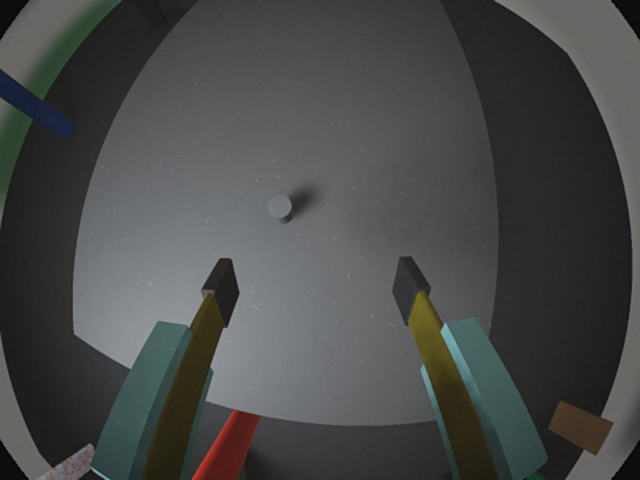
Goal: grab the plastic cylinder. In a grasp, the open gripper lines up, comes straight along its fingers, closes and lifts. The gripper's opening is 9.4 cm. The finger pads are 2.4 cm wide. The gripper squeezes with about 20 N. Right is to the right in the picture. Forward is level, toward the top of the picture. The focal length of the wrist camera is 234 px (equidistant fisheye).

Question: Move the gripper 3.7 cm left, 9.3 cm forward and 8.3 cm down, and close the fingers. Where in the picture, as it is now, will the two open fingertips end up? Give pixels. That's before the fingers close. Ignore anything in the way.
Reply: (234, 181) and (325, 178)

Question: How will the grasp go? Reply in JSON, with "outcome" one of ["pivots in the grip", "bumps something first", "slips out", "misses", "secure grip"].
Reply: {"outcome": "misses"}

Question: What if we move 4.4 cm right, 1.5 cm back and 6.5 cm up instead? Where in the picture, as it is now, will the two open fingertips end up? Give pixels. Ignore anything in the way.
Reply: (306, 335) and (531, 305)

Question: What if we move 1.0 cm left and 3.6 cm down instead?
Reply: (239, 275) and (365, 274)

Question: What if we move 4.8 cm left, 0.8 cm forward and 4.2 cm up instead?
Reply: (127, 257) and (312, 260)

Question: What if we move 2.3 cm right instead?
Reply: (273, 278) and (428, 273)

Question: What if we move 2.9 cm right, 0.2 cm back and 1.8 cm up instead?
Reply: (278, 283) and (451, 277)

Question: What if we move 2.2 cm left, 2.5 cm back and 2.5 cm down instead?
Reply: (219, 308) and (352, 310)

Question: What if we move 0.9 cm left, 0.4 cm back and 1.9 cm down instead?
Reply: (233, 282) and (372, 281)

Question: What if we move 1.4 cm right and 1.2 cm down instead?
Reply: (264, 277) and (409, 274)
